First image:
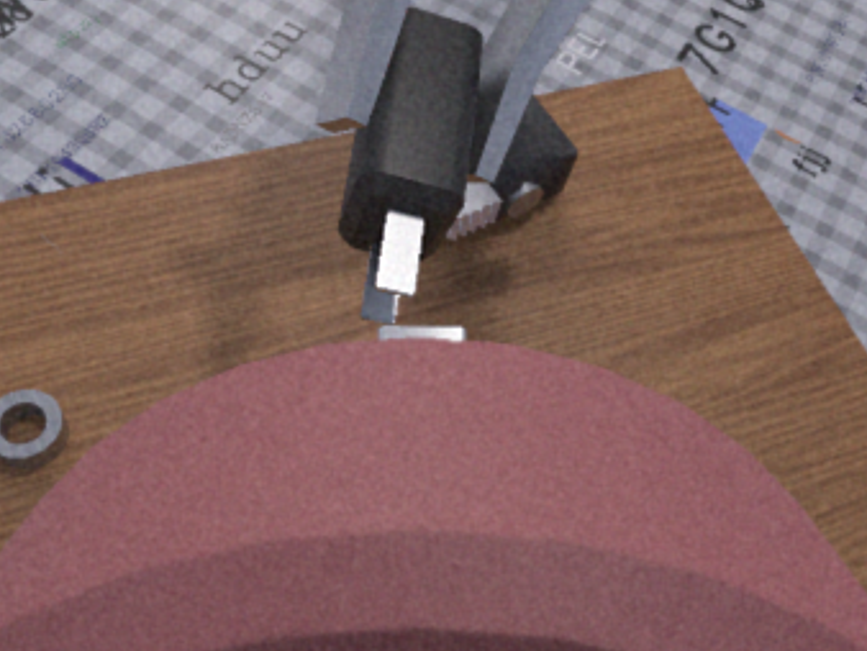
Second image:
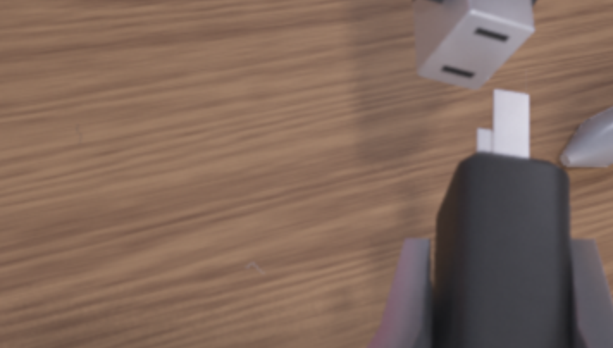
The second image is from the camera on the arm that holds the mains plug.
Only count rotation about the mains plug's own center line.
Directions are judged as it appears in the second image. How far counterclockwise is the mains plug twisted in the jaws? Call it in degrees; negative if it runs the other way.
-14
